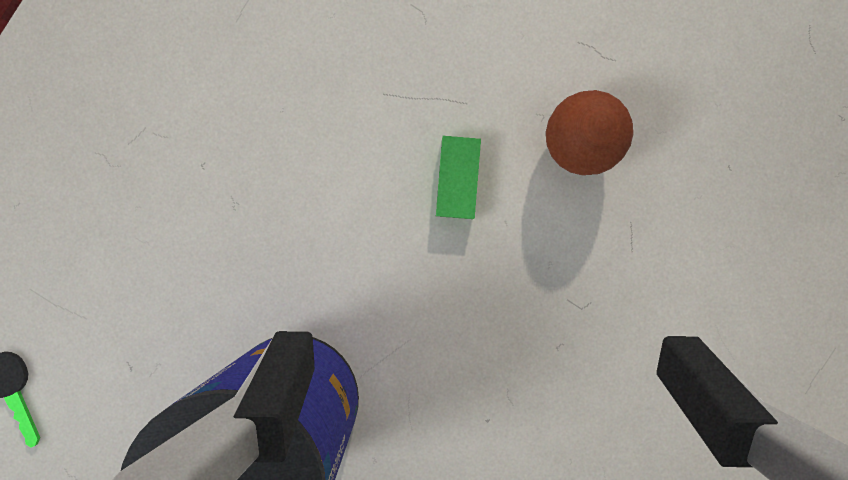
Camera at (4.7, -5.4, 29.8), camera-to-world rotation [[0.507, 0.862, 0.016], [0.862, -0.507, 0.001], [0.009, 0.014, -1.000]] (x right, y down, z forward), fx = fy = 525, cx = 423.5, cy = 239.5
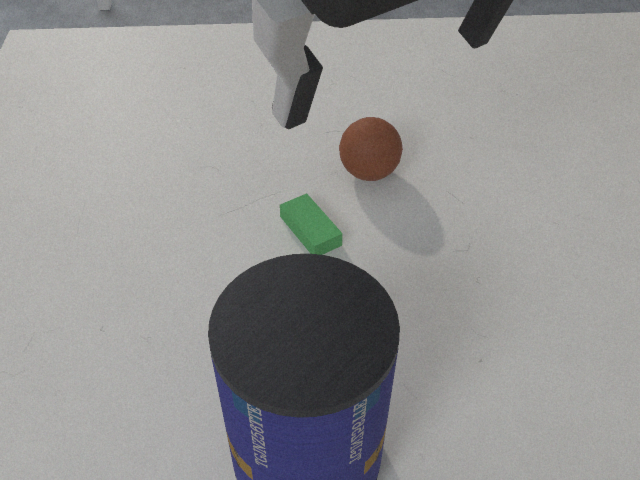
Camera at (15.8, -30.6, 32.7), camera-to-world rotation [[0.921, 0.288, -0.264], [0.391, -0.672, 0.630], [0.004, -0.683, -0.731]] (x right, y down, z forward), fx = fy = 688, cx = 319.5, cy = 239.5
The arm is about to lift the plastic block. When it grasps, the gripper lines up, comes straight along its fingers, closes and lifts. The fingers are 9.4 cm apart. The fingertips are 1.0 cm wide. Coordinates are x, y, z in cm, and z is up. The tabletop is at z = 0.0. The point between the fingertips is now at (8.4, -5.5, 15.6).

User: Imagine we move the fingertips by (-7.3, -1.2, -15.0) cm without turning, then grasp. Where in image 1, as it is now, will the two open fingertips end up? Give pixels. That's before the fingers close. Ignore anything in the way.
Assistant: (283, 188) and (452, 191)

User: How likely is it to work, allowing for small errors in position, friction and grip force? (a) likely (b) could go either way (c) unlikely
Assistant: c

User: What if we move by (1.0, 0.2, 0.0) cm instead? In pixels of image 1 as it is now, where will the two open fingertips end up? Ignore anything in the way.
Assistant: (341, 379) and (685, 383)
